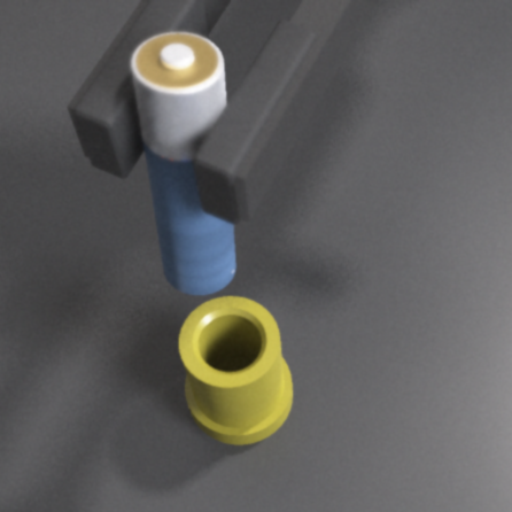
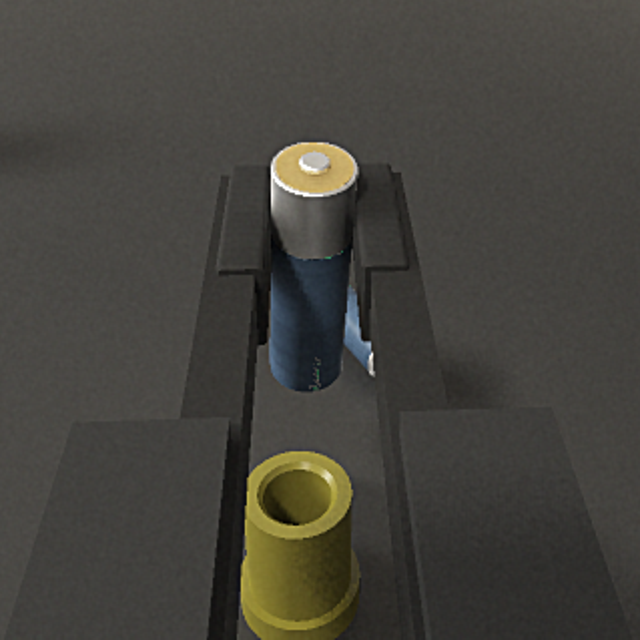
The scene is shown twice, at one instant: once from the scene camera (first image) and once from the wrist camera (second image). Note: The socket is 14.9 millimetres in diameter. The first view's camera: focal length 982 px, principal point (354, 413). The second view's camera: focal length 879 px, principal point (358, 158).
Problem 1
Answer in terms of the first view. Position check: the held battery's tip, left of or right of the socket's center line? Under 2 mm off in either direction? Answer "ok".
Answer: Left
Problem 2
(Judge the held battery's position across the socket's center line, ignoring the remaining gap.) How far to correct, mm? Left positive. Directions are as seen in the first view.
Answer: -3.0 mm
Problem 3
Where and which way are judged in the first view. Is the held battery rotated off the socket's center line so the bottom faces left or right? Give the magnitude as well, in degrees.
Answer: 4 degrees left
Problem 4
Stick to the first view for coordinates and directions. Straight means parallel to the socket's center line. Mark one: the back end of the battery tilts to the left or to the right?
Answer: right
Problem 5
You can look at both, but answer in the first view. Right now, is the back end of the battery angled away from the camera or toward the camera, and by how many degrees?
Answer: Away from the camera, 10 degrees
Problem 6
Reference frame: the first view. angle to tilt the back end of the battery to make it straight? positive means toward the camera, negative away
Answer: +10°
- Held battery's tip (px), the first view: (199, 268)
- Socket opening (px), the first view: (229, 341)
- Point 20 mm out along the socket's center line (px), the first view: (221, 300)
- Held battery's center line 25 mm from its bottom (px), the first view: (189, 176)
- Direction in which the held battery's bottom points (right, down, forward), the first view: [-0.06, 0.53, 0.85]
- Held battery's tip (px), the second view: (306, 363)
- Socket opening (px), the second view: (297, 492)
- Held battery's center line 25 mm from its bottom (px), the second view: (310, 274)
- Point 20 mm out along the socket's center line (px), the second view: (295, 423)
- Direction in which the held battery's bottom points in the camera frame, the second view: [-0.06, 0.79, 0.61]
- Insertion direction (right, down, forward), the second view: [-0.01, 0.88, 0.47]
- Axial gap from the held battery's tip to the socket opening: 3.42 cm
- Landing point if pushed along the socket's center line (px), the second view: (309, 486)
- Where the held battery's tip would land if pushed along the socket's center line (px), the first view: (216, 342)
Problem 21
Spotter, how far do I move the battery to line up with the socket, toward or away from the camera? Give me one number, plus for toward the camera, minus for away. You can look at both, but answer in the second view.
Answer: +1.5 mm
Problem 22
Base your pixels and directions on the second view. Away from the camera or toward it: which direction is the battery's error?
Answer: Away from the camera.
